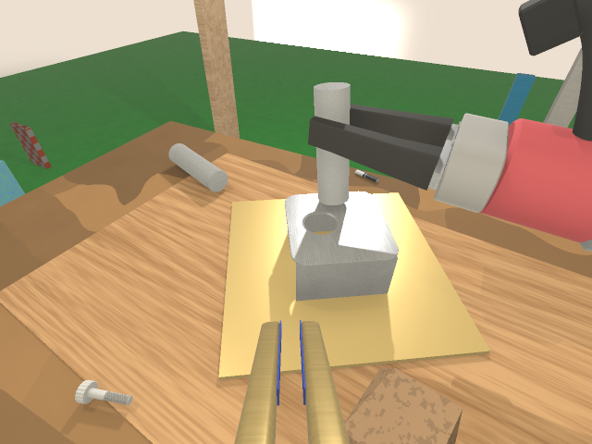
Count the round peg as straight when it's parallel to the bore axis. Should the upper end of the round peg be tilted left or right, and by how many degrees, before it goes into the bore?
Right, 5 degrees
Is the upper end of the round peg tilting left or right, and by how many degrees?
Left, 5 degrees
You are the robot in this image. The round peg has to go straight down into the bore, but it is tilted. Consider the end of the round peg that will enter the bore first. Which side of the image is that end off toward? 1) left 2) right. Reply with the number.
2
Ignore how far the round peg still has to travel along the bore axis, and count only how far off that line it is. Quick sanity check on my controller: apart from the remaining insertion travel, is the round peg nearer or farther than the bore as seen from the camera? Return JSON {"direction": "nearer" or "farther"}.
{"direction": "farther"}
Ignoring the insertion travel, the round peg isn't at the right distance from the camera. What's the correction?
Bring it closer to the camera.
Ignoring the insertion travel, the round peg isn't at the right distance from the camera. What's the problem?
It's too far from the camera.
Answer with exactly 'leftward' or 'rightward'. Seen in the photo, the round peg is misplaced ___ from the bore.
rightward
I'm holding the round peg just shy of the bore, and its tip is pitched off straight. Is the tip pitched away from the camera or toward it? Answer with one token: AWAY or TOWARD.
TOWARD
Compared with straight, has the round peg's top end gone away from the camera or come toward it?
Away
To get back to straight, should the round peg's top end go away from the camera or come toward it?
Toward
